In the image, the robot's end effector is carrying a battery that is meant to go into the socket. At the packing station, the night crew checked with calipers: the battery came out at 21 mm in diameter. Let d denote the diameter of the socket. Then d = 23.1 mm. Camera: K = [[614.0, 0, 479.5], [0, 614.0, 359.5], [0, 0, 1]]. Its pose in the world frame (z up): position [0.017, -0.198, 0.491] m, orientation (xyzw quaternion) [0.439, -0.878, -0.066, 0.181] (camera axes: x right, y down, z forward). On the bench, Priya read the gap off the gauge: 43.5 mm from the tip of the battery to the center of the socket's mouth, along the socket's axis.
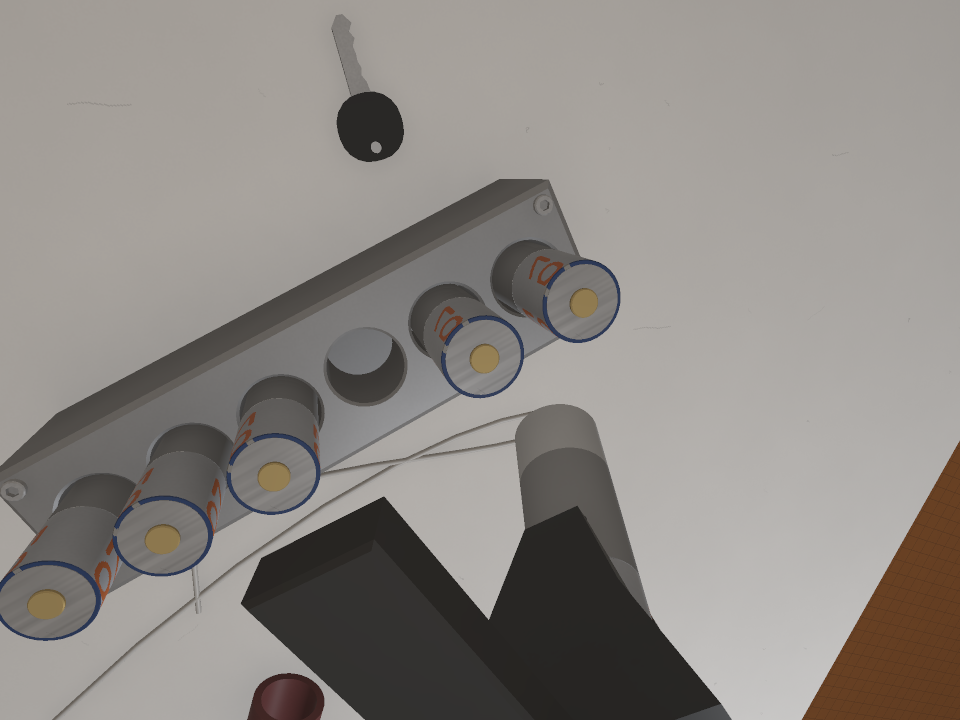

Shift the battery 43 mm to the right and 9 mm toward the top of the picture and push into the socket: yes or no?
No. That move goes the wrong way. Swing the battery's back end 13 deg to the right and 17 deg toward the top of the picture, pivoting on its tip. Move the battery 43 mm to the left and 9 mm toward the top of the picture. Then push it straight in.

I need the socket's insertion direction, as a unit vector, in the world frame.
[0.00, 0.00, -1.00]

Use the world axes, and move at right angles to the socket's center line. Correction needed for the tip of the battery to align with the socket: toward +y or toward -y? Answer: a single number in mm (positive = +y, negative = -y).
31

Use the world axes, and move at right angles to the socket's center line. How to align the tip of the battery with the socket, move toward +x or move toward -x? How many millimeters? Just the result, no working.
+x, 32 mm

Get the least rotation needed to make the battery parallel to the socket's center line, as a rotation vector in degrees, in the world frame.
[21, 7, 0]
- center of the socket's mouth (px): (366, 367)
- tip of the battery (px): (555, 435)
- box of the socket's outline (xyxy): [326, 330, 404, 403]
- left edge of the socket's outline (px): (326, 370)
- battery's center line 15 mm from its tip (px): (564, 477)
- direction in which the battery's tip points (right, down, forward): [-0.03, -0.56, 0.83]
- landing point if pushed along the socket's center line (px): (505, 382)
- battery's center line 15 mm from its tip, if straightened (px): (580, 460)
